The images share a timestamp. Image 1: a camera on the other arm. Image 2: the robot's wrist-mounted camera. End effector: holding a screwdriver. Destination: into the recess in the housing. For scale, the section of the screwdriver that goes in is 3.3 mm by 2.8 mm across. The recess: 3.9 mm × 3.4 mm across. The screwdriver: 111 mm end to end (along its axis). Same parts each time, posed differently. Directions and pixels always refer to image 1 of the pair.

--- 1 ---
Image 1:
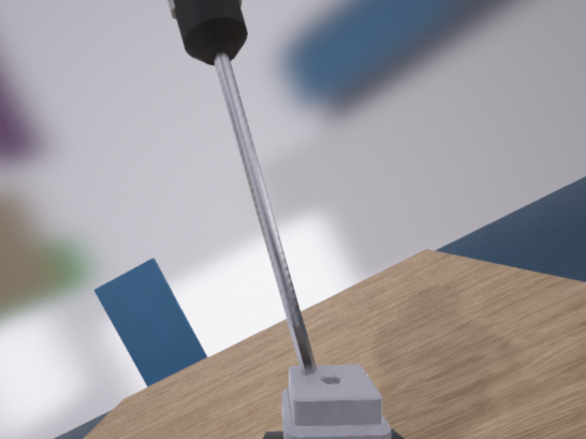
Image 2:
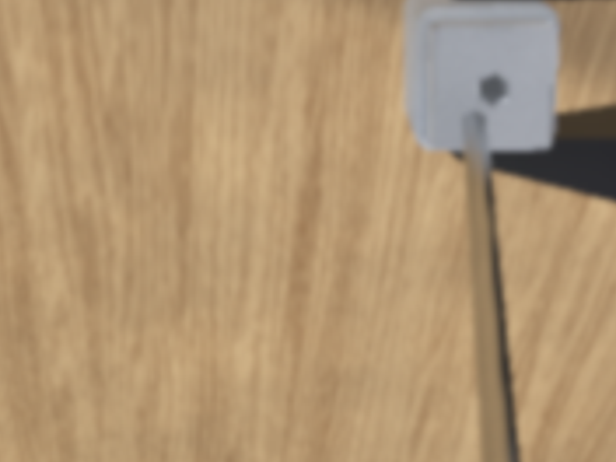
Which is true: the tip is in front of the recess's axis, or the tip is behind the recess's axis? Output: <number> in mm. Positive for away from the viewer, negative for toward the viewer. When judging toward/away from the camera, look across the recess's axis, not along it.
1.8
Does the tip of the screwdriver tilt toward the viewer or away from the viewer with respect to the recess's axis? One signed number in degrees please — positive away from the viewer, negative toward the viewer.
-3
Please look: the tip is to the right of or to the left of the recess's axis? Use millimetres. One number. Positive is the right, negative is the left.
-4.2
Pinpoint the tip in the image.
[309, 372]
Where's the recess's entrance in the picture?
[331, 379]
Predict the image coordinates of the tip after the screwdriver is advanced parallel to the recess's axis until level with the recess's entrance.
[309, 374]

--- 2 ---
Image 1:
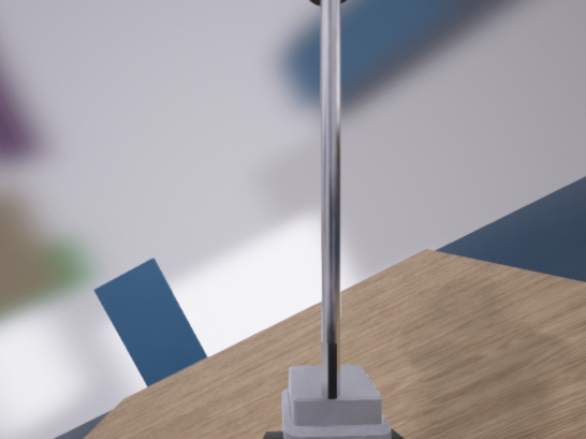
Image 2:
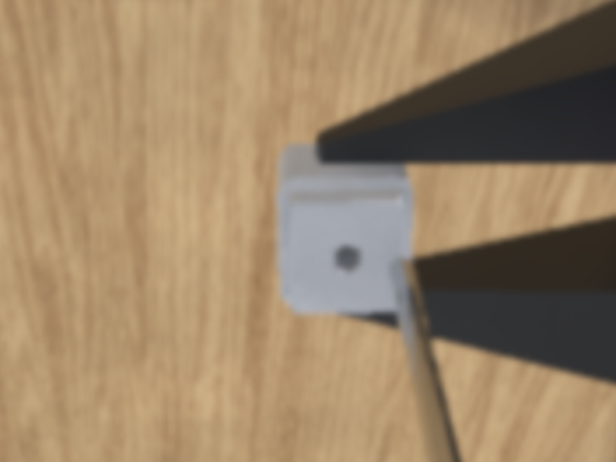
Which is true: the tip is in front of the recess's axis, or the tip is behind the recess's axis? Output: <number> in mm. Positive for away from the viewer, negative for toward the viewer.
-7.3
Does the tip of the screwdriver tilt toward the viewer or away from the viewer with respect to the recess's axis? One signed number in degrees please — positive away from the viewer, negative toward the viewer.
0
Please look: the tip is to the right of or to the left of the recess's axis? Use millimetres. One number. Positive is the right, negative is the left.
0.0
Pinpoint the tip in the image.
[330, 396]
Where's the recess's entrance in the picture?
[331, 379]
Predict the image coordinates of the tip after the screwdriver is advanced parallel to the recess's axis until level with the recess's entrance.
[330, 397]

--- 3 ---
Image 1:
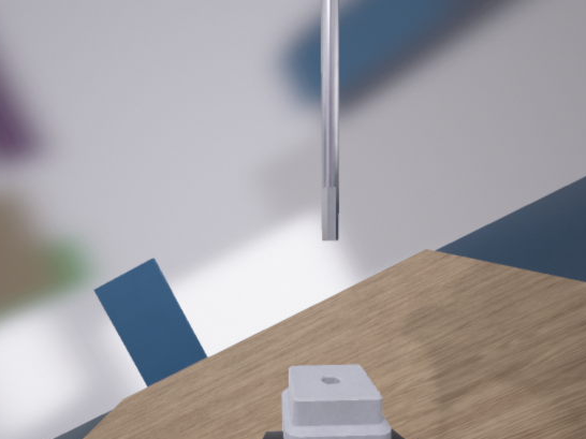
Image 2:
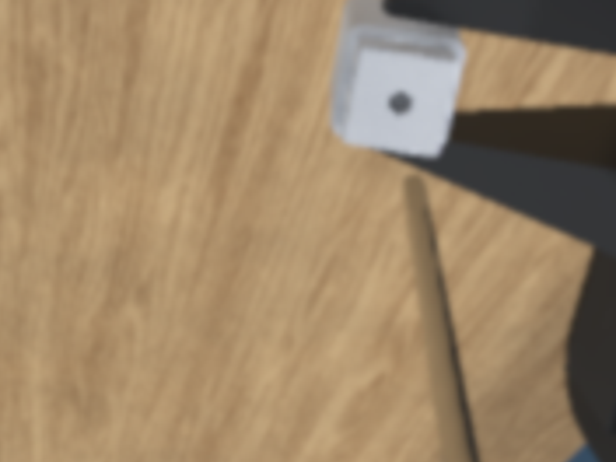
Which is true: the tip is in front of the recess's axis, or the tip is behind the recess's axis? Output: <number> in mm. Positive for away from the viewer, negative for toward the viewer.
0.1
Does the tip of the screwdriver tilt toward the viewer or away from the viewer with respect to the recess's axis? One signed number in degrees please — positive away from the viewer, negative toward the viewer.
0
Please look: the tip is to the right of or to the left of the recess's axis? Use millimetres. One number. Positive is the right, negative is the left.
-0.1
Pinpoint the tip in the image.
[330, 240]
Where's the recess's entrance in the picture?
[331, 379]
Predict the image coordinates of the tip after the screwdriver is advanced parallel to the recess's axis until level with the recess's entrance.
[330, 379]
